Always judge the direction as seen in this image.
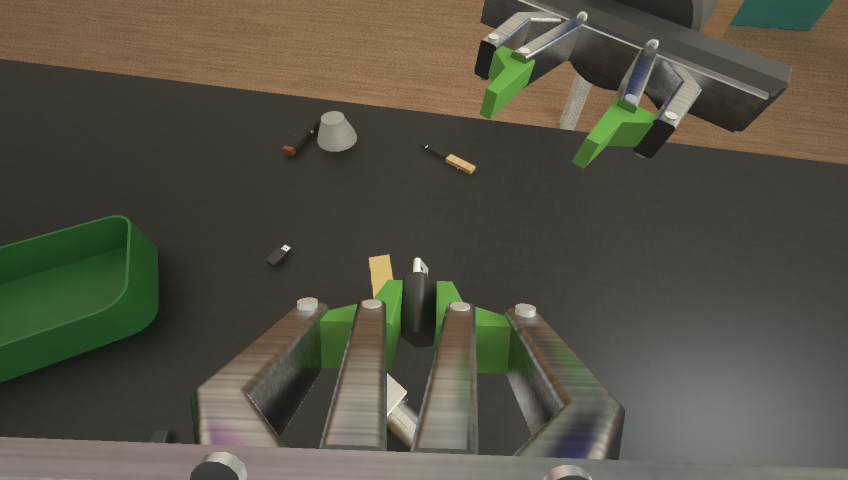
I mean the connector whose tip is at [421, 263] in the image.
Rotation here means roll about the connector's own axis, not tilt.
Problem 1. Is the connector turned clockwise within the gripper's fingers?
no
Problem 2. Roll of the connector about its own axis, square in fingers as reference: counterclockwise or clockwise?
counterclockwise
